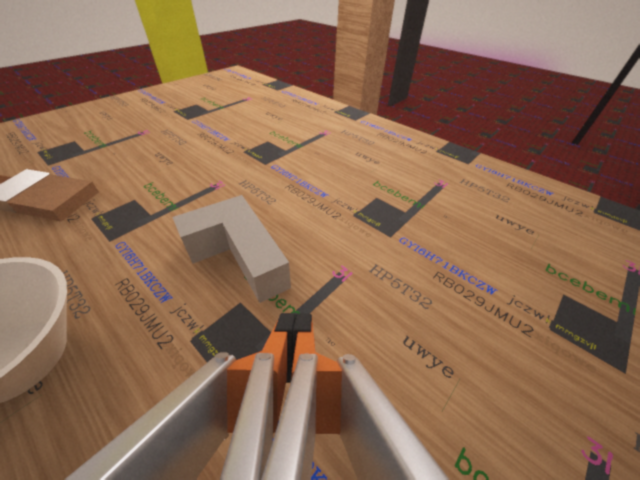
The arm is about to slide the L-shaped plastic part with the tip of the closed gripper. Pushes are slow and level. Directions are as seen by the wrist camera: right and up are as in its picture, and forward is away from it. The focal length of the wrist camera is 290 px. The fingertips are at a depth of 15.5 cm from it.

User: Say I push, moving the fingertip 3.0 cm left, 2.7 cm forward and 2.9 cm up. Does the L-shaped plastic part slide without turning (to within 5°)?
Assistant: Yes.

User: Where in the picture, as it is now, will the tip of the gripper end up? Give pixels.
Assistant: (251, 275)
